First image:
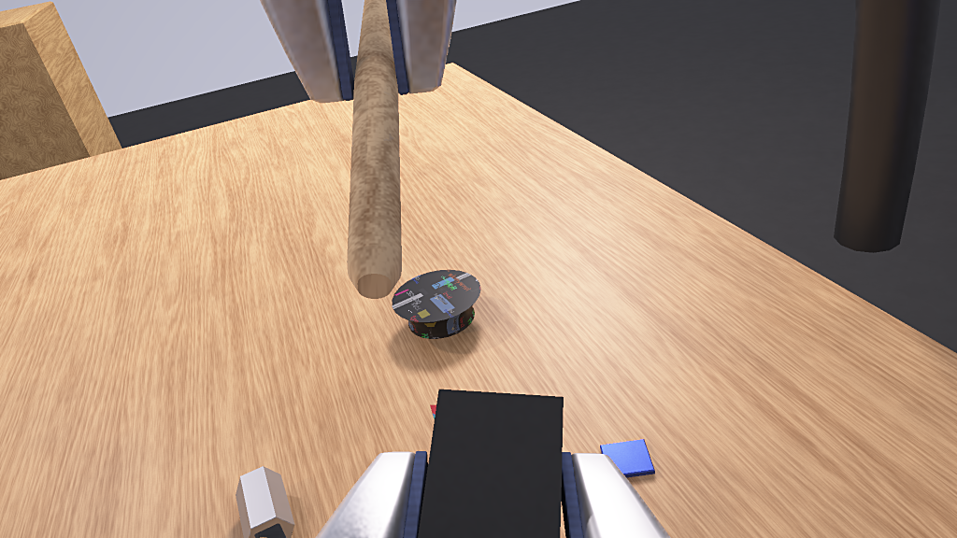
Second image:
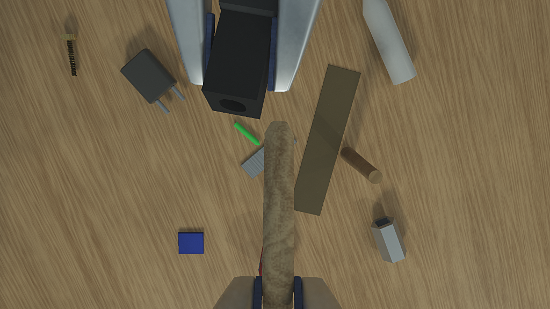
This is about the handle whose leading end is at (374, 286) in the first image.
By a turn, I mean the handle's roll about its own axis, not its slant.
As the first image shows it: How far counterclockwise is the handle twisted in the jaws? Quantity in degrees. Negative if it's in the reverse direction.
-10

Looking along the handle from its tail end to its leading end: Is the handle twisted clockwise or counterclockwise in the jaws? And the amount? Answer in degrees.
Counterclockwise, 10°

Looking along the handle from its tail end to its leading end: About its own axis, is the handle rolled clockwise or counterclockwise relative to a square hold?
Counterclockwise
